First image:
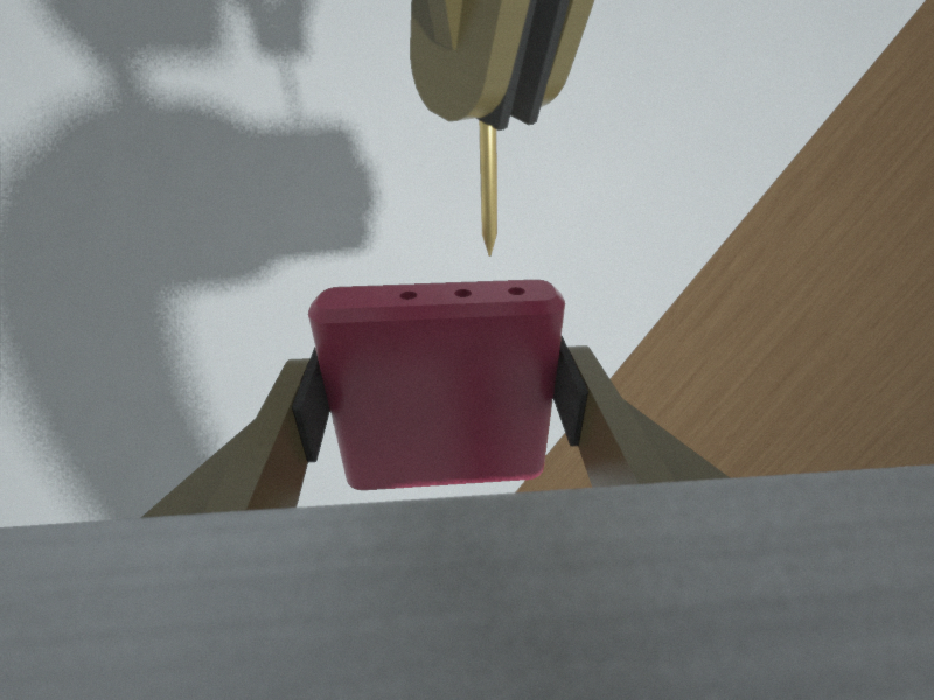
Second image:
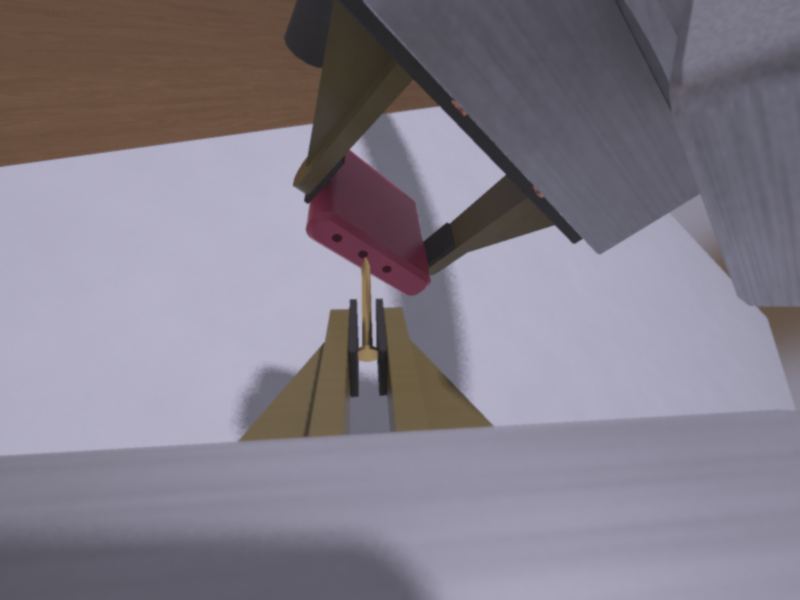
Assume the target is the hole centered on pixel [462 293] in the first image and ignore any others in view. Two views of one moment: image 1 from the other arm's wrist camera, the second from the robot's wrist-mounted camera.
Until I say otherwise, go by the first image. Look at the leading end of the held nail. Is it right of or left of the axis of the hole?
right

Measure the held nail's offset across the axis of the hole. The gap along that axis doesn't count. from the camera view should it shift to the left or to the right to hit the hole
to the left

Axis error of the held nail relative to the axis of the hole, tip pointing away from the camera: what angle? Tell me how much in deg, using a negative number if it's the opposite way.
-2.1

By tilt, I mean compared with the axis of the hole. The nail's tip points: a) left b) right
b

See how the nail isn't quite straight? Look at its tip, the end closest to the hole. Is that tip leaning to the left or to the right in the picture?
Right

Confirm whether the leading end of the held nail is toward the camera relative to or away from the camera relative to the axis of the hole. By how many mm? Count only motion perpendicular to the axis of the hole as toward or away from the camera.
6 mm toward

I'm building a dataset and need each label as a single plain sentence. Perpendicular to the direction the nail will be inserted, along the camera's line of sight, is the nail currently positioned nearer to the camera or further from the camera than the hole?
It is positioned nearer to the camera.
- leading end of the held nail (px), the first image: (489, 256)
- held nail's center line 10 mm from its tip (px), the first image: (488, 194)
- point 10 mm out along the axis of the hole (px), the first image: (462, 242)
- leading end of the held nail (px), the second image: (365, 257)
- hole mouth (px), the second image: (363, 254)
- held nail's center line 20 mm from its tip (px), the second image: (366, 313)
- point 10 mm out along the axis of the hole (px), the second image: (363, 276)
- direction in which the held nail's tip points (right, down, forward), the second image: [-0.08, -0.76, 0.65]
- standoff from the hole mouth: 10 mm
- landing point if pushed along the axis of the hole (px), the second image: (364, 236)
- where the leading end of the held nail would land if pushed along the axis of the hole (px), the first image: (488, 308)

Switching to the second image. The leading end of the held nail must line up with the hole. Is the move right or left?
left

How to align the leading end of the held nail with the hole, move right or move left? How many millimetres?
1 mm left
